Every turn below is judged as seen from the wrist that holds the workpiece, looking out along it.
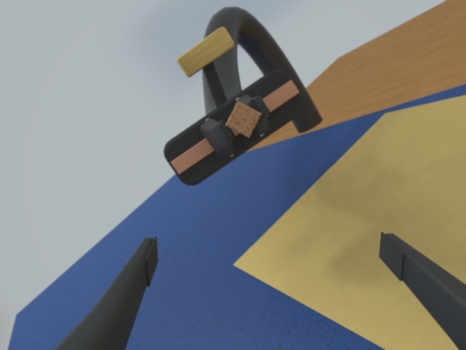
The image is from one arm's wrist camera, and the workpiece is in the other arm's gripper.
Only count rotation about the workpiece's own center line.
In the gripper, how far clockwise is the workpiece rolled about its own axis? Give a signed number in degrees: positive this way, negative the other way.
+29
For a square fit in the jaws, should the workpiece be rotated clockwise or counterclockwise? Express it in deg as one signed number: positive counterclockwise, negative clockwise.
+29
